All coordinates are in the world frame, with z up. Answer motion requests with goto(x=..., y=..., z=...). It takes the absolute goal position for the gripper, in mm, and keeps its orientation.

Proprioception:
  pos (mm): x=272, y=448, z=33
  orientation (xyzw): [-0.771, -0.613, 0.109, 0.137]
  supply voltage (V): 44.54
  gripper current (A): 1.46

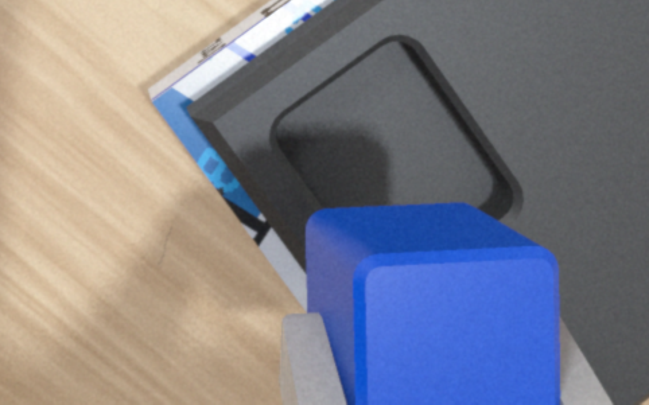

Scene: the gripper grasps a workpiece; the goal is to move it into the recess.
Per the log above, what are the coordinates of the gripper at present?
x=272, y=448, z=33

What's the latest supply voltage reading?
44.54 V

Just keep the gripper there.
goto(x=272, y=448, z=33)
